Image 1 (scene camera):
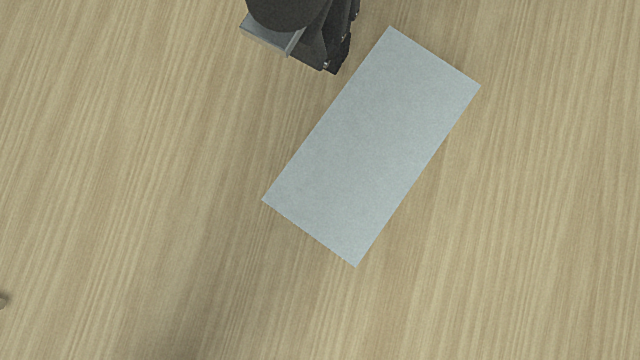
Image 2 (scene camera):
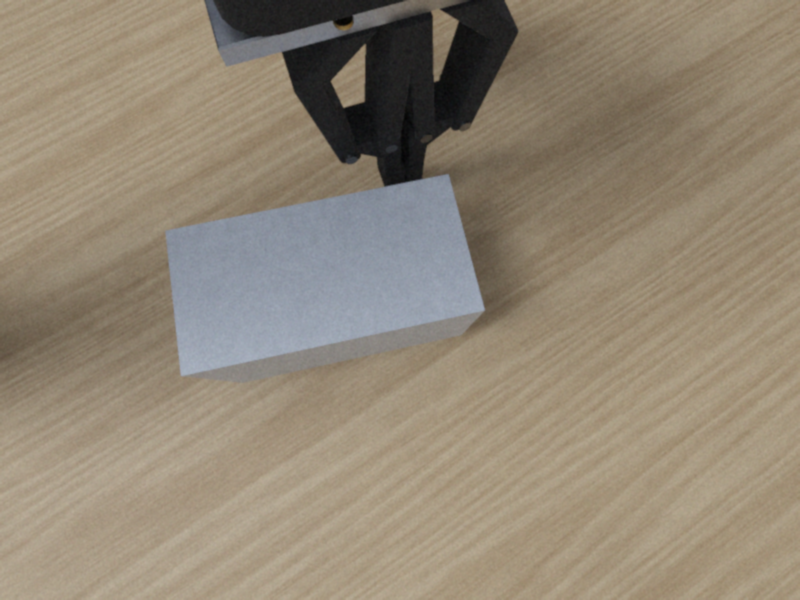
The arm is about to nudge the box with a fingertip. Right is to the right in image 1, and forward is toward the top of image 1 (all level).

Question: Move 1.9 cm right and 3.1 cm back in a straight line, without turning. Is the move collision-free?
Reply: No.
